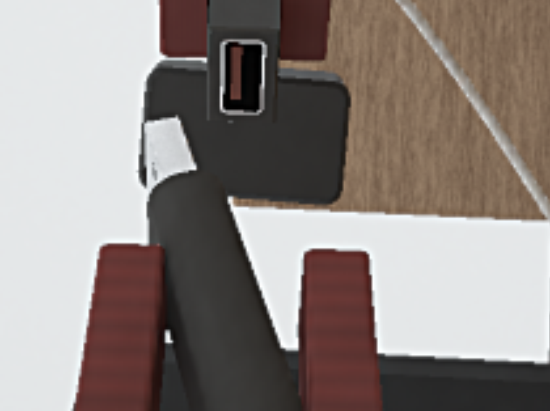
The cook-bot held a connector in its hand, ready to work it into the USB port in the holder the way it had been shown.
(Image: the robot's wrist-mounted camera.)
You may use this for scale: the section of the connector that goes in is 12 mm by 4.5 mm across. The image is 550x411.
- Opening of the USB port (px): (242, 77)
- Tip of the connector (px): (162, 152)
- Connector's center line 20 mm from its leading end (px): (200, 272)
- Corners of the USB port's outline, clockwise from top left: (224, 41), (263, 42), (260, 112), (222, 111)
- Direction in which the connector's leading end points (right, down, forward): [-0.29, -0.57, 0.77]
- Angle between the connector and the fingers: 17.3°
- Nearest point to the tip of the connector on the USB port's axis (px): (239, 150)
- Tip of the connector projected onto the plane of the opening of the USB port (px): (170, 79)
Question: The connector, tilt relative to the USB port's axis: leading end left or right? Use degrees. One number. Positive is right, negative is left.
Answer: -17.3
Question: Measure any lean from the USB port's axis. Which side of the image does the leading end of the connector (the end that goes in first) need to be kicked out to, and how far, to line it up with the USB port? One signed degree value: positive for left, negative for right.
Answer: -17.3°
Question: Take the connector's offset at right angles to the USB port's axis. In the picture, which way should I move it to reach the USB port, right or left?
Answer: right
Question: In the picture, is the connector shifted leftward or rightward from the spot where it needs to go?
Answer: It's shifted leftward.
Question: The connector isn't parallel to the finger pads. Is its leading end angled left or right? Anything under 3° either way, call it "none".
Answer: Left
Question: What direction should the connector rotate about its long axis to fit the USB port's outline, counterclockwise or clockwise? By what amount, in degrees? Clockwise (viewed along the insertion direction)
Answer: 0.0°
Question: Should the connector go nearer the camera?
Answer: Yes
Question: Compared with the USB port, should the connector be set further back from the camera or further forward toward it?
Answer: Further forward
